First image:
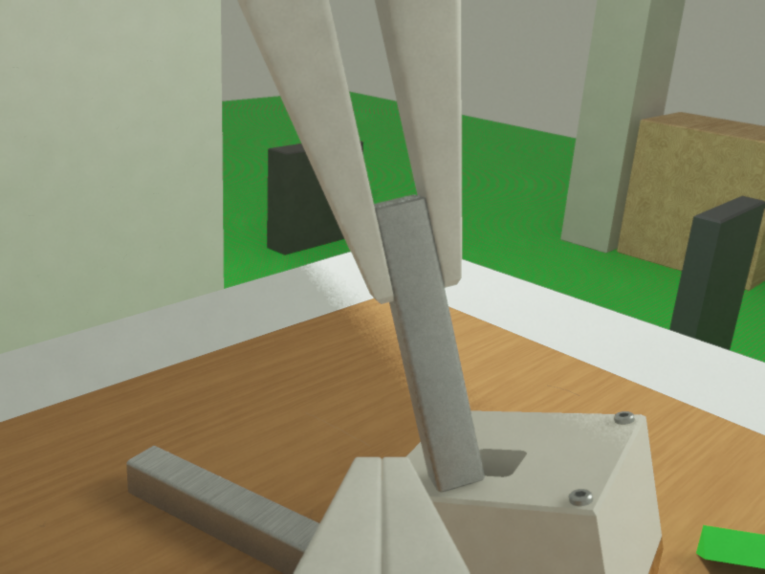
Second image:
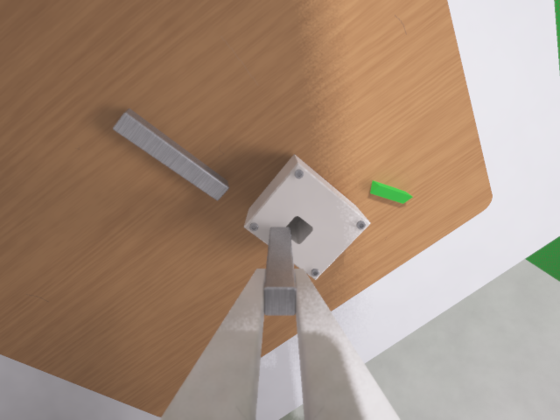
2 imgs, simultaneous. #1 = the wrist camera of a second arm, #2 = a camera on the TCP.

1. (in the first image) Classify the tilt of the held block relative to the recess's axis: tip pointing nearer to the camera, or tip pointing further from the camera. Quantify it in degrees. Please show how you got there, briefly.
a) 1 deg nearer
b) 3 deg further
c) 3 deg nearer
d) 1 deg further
If it were straight, the held block would be seen about 63° from end-on
It's seen about 66° from end-on
Its rear end leans 66 - 63 = 3° further from the camera, so its tip points nearer to the camera
Answer: c

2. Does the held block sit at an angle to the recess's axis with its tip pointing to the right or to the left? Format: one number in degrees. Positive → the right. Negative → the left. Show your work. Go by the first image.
Tip at (456, 477)
50 mm back along its center line: (422, 321)
If it were straight, that would be at (425, 322)
The difference has a component of 3.7 px to the left
At about 3.43 px/mm, that's 3.7 / 3.43 = 1.1 mm
Its rear end leans asin(1.1 / 50) = 1° that way, so its tip points to the right
Answer: +1

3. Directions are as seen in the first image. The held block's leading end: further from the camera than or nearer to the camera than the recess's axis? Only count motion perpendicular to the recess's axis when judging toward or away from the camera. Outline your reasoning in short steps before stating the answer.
The first image: tip at (456, 477), recess at (493, 462)
The second image: tip at (279, 236), recess at (298, 230)
Let g be the gap along the axis, d the offset away from the first image's camera, and s the offset to the right in the first image
s ≈ -12.2 mm
In the first image it looks -2.8 mm out along the axis: 0.9 g + 0.44 d + 0.01 s = -2.8
In the second image it looks 1.9 mm out along the axis: 0.38 g - 0.85 d + 0.36 s = 1.9
Solving: g = 0.5 mm, d = -7.2 mm
Answer: nearer

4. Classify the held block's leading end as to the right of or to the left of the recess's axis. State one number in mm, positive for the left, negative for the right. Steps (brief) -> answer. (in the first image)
Tip at (456, 477), recess at (493, 462)
Gap along the axis ≈ 0.5 mm
Pushed straight in, it lands at (456, 479)
Its miss has a component of 39.6 px to the left
Scale that way ≈ 3.25 px/mm
Offset = 39.6 / 3.25 = 12.2 mm
Answer: +12.2
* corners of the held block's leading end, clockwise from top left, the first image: (429, 475), (471, 463), (484, 480), (440, 492)
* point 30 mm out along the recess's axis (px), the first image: (477, 372)
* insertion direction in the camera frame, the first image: [0.20, 0.95, 0.23]
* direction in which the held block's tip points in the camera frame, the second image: [0.00, -0.27, 0.96]
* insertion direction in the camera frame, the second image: [-0.01, -0.31, 0.95]
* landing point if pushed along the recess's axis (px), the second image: (279, 235)

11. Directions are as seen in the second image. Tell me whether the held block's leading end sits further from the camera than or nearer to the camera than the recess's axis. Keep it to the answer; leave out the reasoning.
further

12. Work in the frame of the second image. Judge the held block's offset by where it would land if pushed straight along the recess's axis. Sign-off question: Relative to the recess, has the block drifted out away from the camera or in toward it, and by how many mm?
Out away from the camera, 2.9 mm

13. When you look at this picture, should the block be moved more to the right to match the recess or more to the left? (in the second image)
right

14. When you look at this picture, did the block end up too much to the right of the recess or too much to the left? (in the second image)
left
